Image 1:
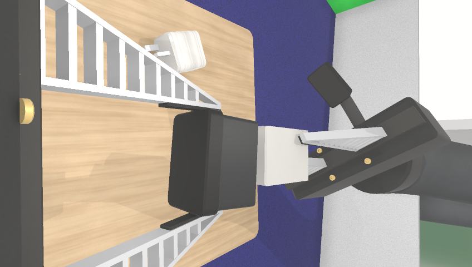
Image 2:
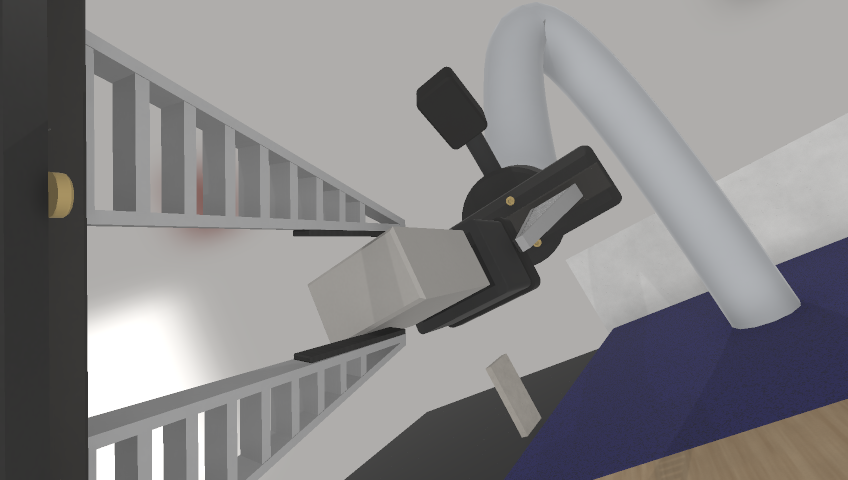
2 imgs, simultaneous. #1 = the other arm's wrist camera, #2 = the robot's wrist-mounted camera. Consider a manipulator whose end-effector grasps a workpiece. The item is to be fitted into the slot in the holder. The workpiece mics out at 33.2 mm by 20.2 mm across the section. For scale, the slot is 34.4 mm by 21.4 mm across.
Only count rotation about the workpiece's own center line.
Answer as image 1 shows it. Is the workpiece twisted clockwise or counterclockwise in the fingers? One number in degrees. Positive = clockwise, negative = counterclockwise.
+29
